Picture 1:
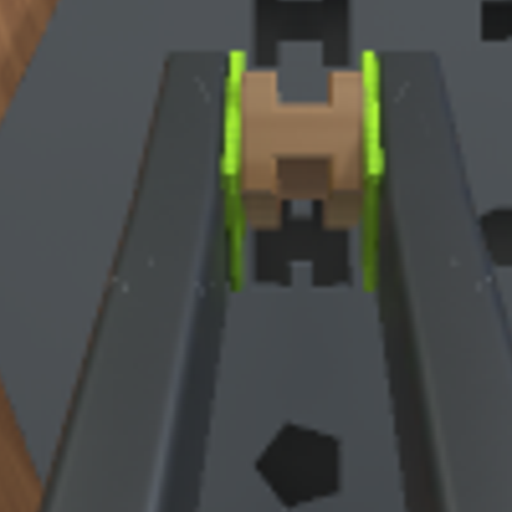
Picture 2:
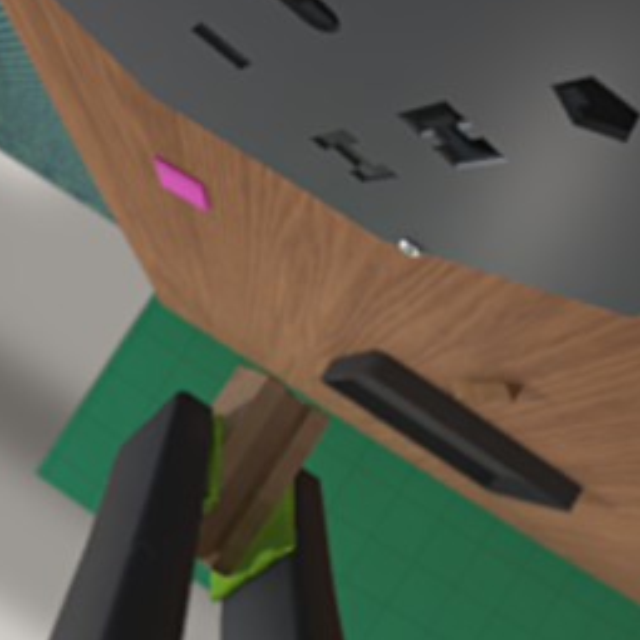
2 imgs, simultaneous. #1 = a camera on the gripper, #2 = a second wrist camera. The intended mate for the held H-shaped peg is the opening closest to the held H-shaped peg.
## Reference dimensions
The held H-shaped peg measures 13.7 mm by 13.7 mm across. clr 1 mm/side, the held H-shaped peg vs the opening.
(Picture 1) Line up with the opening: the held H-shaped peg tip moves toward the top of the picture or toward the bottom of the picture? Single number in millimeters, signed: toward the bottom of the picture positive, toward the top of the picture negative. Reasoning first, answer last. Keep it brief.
Tip at x=303, y=177, opening at x=301, y=238
Gap along the axis ≈ 55.5 mm
Pushed straight in, it lands at x=304, y=229
Its miss has a component of 9.1 px toward the top of the picture
Scale that way ≈ 5.87 px/mm
Offset = 9.1 / 5.87 = 1.6 mm
=> 1.6
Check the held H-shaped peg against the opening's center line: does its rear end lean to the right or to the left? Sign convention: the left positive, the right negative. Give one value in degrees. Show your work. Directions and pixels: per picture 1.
Tip at x=303, y=177
30 mm back along its center line: x=302, y=134
If it were straight, that would be at x=302, y=134
The difference has a component of 0.0 px to the left
At about 9.07 px/mm, that's 0.0 / 9.07 = 0.0 mm
Its rear end leans asin(0.0 / 30) = 0° that way
=> 0
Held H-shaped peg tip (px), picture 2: x=284, y=389
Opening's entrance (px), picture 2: x=450, y=136
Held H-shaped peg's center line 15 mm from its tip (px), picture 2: x=237, y=464
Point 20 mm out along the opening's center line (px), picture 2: x=397, y=222
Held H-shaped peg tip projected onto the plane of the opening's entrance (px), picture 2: x=444, y=136
